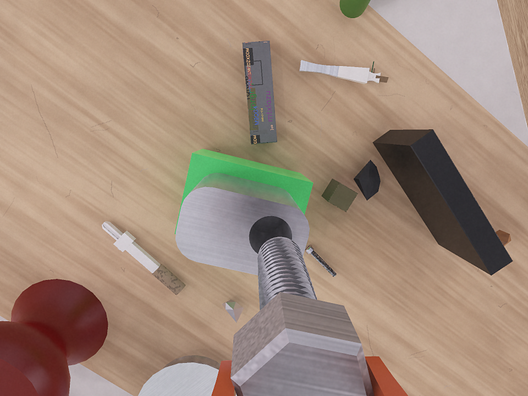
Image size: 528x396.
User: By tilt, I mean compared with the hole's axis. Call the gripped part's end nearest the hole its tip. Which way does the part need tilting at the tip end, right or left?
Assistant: Left

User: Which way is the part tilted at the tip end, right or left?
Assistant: Right

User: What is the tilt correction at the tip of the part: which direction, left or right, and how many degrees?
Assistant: Left, 2°

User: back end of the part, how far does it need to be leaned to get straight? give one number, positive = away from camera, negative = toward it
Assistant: -4°

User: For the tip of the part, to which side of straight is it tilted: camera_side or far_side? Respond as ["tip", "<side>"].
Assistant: ["tip", "camera_side"]

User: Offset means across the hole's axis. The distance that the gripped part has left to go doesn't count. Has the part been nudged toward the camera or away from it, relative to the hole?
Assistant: Away from it

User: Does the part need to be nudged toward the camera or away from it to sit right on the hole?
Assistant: Toward it

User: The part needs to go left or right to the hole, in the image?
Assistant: Left
